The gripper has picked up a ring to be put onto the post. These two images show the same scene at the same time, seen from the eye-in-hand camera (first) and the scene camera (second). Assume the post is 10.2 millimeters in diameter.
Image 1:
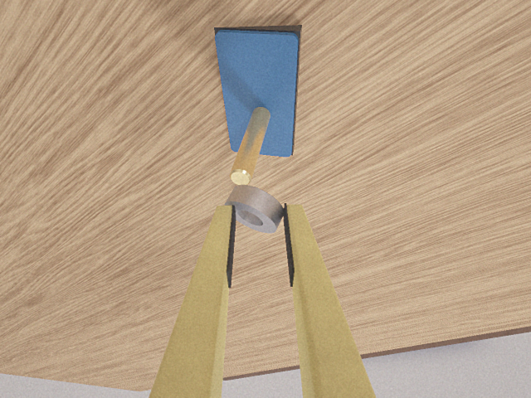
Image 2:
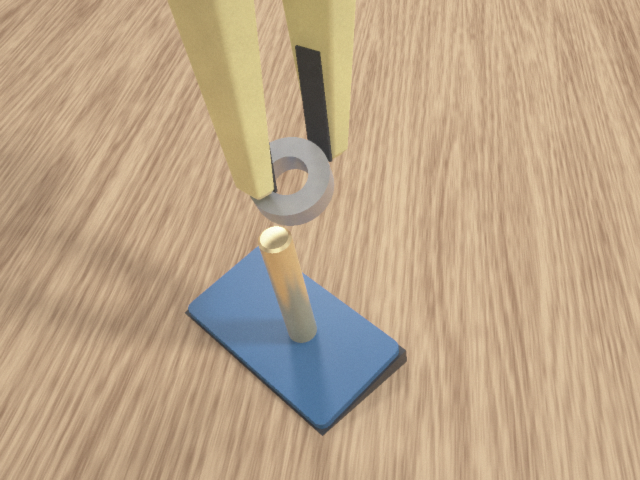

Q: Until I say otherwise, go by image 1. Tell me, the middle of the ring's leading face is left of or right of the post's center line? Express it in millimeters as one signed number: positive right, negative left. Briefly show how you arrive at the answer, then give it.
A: Leading end at (258, 201), post at (240, 178)
Gap along the axis ≈ 11.8 mm
Pushed straight on, it lands at (264, 181)
Its miss has a component of 23.7 px right
Scale that way ≈ 2.25 px/mm
Offset = 23.7 / 2.25 = 10.5 mm
Answer: 10.5
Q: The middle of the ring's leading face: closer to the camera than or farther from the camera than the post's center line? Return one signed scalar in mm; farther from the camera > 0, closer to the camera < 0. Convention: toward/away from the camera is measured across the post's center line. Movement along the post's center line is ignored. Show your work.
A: Image 1: leading end at (258, 201), post at (240, 178)
Image 2: leading end at (293, 187), post at (274, 237)
Let g be the gap along the axis, d the offset away from image 1's camera, and s the offset to the right in image 1
s ≈ 10.5 mm
In image 1 it looks 6.4 mm out along the axis: 0.74 g + 0.67 d - 0.04 s = 6.4
In image 2 it looks 12.0 mm out along the axis: 0.66 g - 0.73 d + 0.19 s = 12.0
Solving: g = 11.9 mm, d = -3.0 mm
Answer: -3.0
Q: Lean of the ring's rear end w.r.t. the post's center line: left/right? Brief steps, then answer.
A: Leading end at (258, 201)
10 mm back along its center line: (248, 221)
If it were straight, that would be at (253, 220)
The difference has a component of 5.0 px left
At about 2.51 px/mm, that's 5.0 / 2.51 = 2.0 mm
Its rear end leans asin(2.0 / 10) = 12° that way, so its leading end points right
Answer: Left
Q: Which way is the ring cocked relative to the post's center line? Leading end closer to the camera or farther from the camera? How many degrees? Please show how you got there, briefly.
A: If it were straight, the ring would be seen about 51° from end-on
It's seen about 67° from end-on
Its rear end leans 67 - 51 = 16° farther from the camera, so its leading end points closer to the camera
Answer: 16° closer
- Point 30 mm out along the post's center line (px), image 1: (221, 233)
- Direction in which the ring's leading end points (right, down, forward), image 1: [0.42, -0.81, 0.41]
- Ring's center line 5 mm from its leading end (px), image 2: (289, 180)
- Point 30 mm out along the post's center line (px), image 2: (251, 164)
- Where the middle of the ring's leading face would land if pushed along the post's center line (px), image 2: (300, 214)
